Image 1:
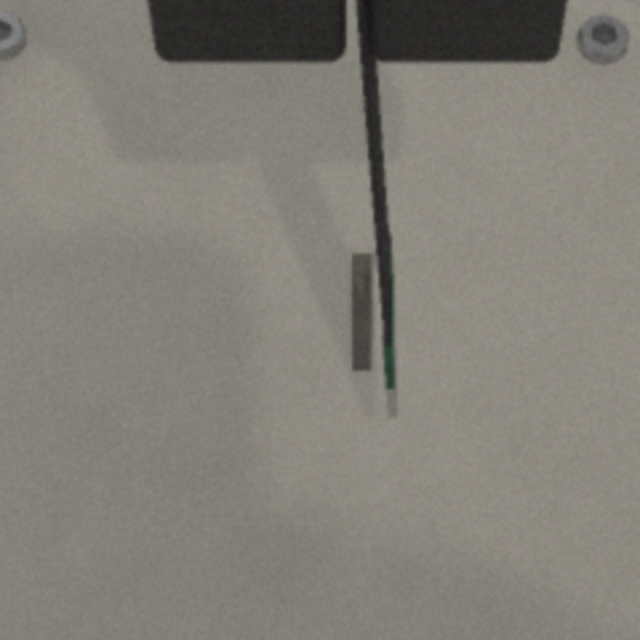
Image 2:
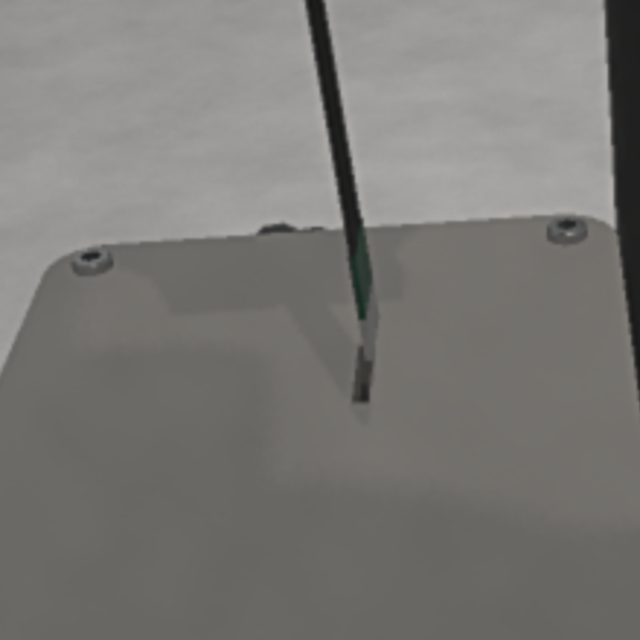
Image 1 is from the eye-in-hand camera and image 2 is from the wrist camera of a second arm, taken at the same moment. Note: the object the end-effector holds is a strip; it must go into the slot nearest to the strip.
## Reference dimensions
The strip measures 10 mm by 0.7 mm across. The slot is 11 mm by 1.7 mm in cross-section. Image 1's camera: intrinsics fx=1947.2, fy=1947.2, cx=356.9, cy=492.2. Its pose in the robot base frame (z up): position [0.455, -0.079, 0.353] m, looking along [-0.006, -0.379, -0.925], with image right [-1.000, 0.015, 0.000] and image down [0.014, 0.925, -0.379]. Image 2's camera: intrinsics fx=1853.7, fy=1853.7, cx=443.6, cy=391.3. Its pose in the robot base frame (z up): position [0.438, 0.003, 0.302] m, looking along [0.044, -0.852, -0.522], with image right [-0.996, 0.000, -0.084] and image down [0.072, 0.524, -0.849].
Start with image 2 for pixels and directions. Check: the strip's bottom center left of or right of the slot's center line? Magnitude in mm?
1.3 mm right
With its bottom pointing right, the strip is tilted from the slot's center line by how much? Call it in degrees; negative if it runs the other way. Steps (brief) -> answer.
Bottom at x=372, y=337
30 mm back along its center line: x=318, y=18
If it were straight, that would be at x=335, y=27
The difference has a component of 16.0 px left
At about 11.85 px/mm, that's 16.0 / 11.85 = 1.4 mm
Its top leans asin(1.4 / 30) = 3° that way, so its bottom points right
=> +3
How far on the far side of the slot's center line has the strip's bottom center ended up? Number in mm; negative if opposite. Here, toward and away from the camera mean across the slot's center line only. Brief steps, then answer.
Image 2: bottom at x=372, y=337, slot at x=362, y=371
Image 1: bottom at x=392, y=360, slot at x=361, y=309
Let g be the gap along the axis, d the offset away from image 2's camera, and s the offset to the right in image 2
s ≈ 1.3 mm
In image 2 it looks 3.0 mm out along the axis: 0.86 g + 0.51 d = 3.0
In image 1 it looks -3.9 mm out along the axis: 0.46 g + 0.88 d + 0.1 s = -3.9
Solving: g = 9.0 mm, d = -9.3 mm
=> -9.3
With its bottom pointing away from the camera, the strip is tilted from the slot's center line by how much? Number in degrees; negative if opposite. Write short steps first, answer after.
Bottom at x=372, y=337
30 mm back along its center line: x=318, y=18
If it were straight, that would be at x=335, y=27
The difference has a component of 13.5 px farther from the camera
At about 4.11 px/mm, that's 13.5 / 4.11 = 3.3 mm
Its top leans asin(3.3 / 30) = 6° that way, so its bottom points closer to the camera
=> -6
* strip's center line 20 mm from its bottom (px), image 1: x=380, y=205
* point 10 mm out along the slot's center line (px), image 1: x=361, y=250
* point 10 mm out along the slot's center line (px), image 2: x=351, y=283
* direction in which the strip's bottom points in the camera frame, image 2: [0.14, 0.89, 0.43]
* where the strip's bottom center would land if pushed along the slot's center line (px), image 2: x=382, y=420
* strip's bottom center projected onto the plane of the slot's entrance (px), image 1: x=390, y=409
